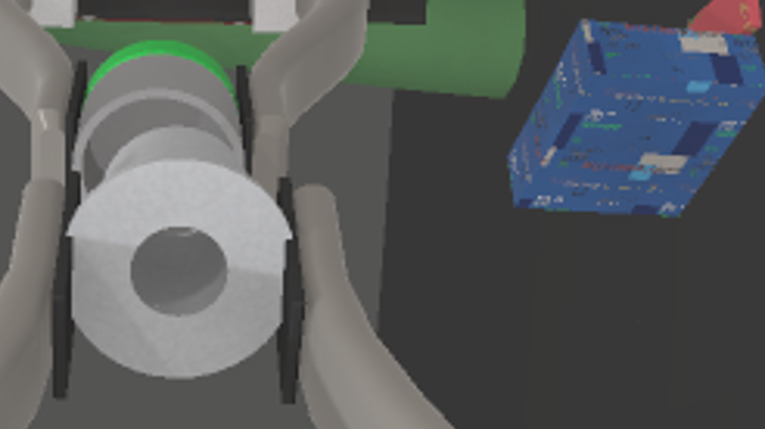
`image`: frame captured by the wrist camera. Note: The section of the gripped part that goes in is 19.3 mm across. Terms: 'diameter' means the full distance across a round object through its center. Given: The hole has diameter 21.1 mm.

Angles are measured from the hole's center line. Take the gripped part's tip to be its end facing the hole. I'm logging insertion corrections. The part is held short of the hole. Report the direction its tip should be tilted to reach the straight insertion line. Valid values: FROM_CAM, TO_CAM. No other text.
TO_CAM
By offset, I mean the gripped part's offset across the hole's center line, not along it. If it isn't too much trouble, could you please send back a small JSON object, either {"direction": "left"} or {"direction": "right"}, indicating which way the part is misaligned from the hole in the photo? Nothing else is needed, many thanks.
{"direction": "right"}
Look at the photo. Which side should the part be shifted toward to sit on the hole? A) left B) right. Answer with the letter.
A
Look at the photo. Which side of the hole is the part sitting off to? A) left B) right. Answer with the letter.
B
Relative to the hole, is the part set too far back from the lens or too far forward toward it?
Too far forward toward the lens, 1.1 mm.
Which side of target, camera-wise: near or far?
Near.
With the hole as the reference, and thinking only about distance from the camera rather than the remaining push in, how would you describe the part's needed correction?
Further from the camera
